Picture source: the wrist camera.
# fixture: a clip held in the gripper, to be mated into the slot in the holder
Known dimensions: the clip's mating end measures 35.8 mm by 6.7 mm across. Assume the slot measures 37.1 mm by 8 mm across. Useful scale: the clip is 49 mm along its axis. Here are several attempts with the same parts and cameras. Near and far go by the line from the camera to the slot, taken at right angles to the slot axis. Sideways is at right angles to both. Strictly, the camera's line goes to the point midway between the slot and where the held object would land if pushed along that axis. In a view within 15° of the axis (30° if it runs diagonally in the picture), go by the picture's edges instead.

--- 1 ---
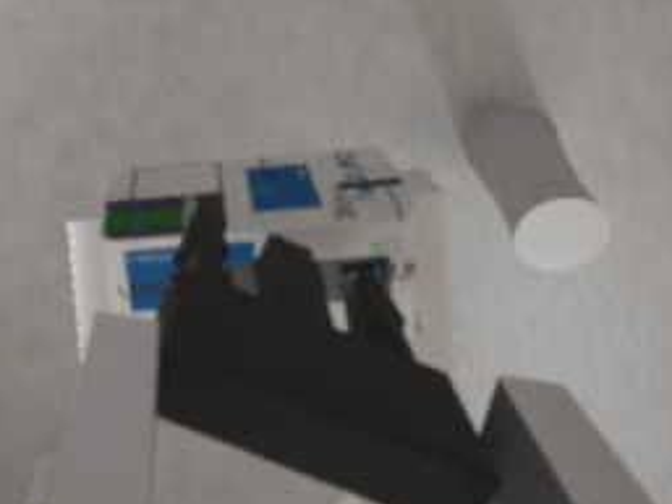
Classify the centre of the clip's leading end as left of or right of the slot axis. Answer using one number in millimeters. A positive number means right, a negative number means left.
+1
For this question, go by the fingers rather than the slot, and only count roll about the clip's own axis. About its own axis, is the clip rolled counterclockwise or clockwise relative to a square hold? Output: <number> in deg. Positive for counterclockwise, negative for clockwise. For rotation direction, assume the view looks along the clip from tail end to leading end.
-15
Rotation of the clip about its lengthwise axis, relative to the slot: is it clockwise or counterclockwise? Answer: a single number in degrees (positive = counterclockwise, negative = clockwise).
-29
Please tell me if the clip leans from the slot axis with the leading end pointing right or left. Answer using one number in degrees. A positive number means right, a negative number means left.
0
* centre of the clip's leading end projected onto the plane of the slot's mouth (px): (279, 249)
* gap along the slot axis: 3 mm

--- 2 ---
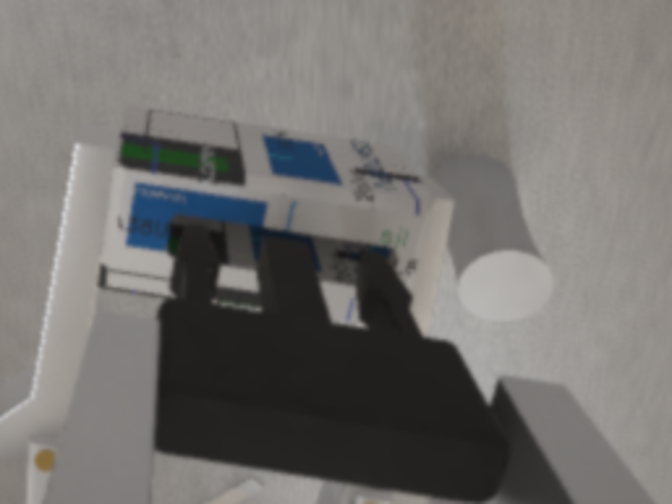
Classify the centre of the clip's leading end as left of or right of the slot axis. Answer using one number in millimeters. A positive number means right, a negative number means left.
0
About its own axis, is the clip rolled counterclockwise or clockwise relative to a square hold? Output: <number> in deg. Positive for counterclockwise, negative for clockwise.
0
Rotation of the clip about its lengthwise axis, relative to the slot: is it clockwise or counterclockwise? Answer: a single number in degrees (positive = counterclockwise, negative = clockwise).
0
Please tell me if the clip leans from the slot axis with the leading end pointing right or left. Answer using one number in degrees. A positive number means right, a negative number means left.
0
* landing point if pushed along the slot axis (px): (280, 252)
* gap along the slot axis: 2 mm

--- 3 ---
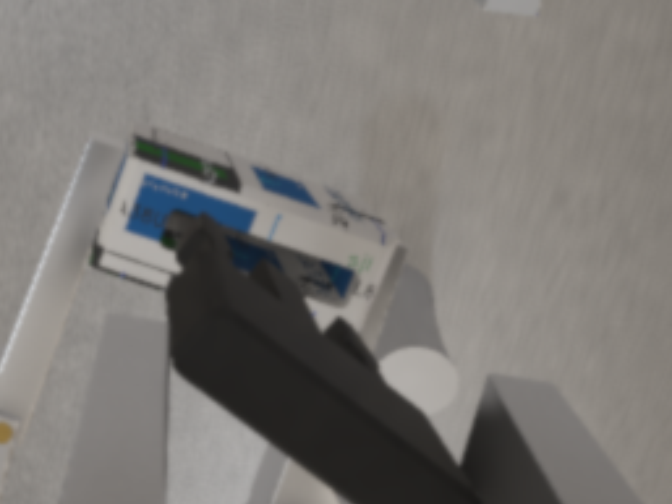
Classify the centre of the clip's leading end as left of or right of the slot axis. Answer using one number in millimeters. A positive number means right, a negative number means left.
0
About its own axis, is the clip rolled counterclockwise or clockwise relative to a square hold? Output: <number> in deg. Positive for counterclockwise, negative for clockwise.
-30
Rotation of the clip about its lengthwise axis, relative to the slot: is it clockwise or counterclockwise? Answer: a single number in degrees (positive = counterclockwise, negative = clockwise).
-19
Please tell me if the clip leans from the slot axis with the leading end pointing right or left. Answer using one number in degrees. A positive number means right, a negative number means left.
0
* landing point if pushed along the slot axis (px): (252, 250)
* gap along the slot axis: 18 mm
